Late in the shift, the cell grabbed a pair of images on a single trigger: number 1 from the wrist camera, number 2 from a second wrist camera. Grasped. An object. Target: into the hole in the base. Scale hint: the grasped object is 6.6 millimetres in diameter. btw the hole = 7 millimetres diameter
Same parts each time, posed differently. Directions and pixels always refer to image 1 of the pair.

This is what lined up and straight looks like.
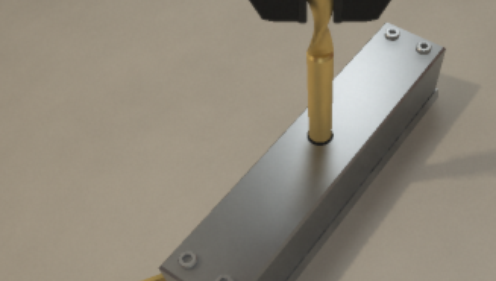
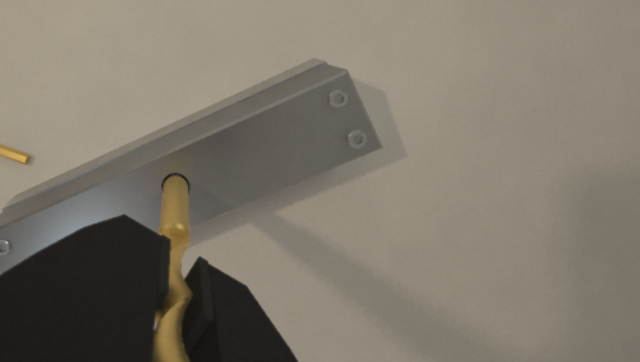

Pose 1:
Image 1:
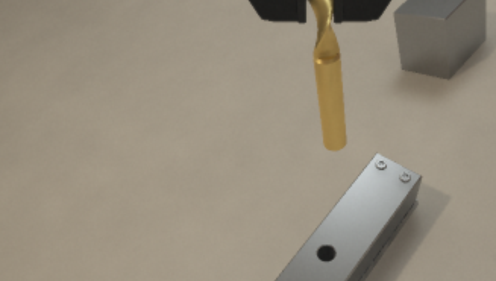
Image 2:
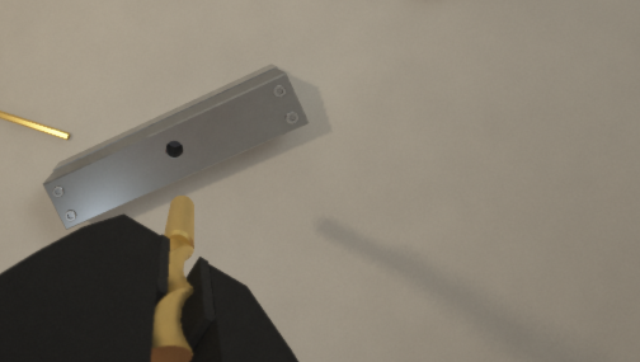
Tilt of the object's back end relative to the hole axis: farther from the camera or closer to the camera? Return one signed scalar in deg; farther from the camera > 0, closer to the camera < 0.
5
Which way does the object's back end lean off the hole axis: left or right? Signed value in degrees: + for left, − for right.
6
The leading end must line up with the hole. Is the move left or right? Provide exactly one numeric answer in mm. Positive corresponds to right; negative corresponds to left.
-2
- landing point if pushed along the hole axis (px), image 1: (331, 246)

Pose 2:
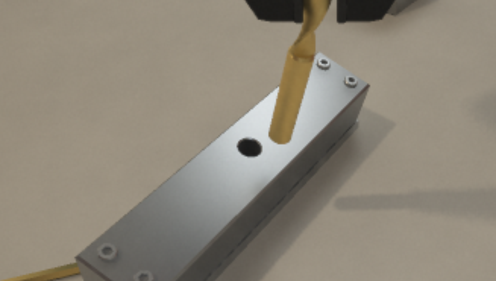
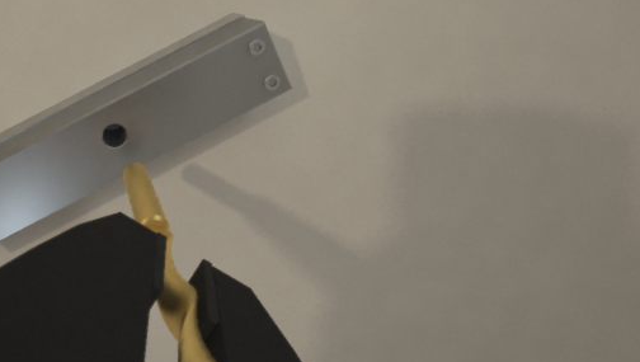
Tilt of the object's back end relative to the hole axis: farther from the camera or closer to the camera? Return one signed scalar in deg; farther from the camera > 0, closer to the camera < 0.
1
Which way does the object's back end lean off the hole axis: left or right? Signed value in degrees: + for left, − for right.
-2
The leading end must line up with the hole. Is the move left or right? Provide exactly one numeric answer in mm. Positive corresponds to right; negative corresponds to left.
-8
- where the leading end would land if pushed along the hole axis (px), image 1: (274, 160)
